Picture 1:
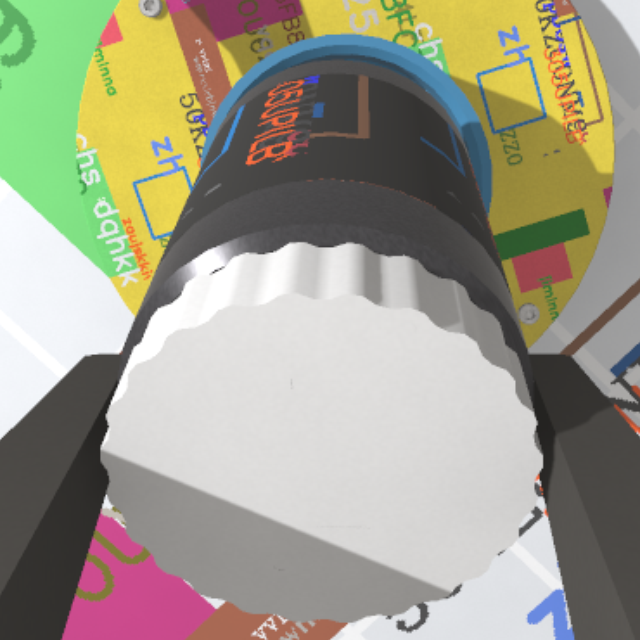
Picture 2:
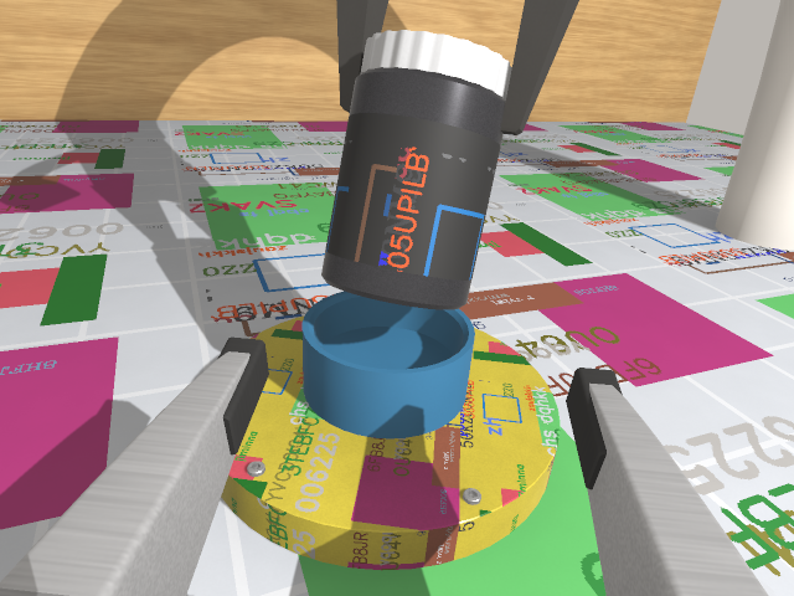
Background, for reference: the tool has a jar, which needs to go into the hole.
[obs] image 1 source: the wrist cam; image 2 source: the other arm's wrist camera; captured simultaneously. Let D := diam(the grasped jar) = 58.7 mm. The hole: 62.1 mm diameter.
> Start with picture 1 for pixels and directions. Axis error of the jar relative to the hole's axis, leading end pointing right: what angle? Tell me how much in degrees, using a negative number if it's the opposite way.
0
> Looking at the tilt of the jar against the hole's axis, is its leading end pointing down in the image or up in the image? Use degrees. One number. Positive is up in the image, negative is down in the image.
19
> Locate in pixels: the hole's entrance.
(346, 185)
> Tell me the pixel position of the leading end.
(339, 187)
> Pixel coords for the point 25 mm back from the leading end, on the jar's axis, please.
(336, 239)
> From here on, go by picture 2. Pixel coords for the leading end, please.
(393, 292)
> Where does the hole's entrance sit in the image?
(389, 324)
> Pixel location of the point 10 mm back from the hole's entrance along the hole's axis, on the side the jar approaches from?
(390, 302)
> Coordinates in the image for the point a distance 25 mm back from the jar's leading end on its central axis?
(405, 230)
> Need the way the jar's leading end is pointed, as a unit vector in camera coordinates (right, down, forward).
[-0.19, 0.97, 0.15]
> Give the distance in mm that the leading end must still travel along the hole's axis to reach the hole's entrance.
15 mm
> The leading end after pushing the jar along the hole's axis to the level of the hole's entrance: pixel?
(391, 325)
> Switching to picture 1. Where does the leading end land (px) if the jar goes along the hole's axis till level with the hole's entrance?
(341, 181)
